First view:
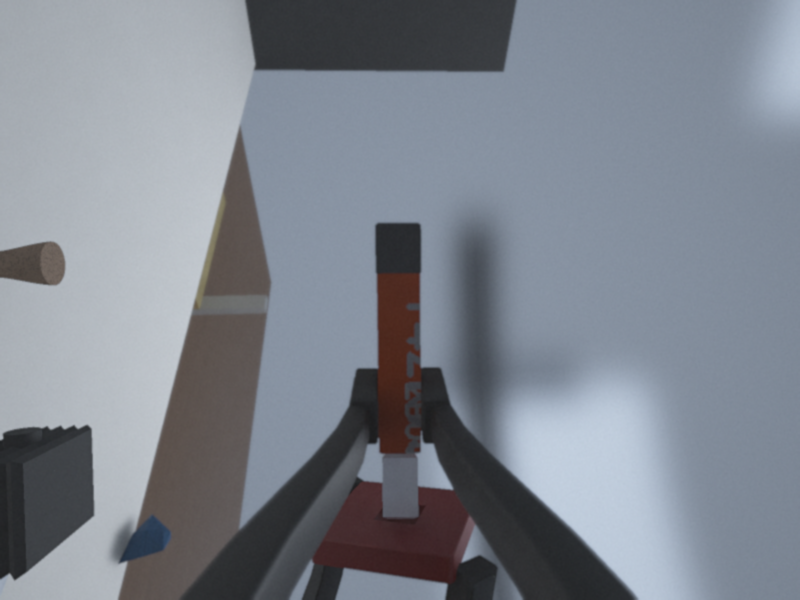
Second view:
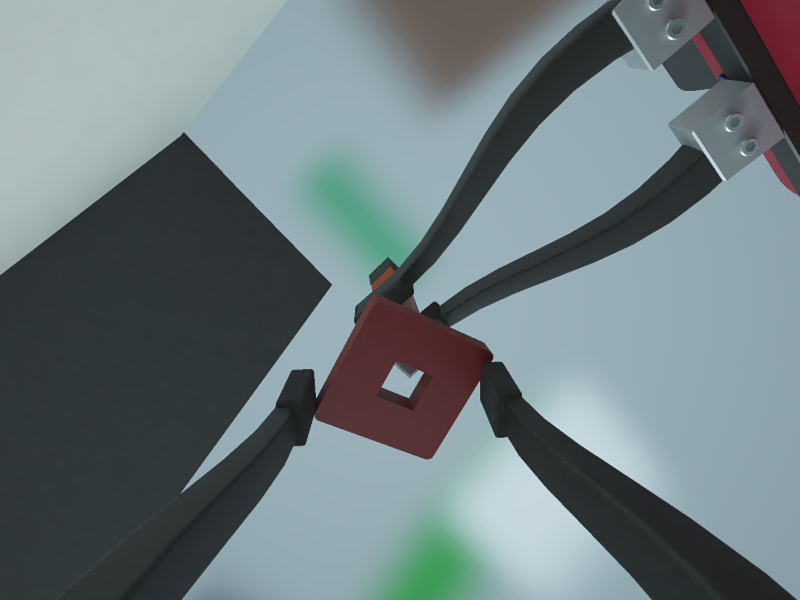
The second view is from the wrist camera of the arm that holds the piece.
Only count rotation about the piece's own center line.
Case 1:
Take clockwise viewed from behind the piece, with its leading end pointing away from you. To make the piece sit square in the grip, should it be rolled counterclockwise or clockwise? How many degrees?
counterclockwise, 30°
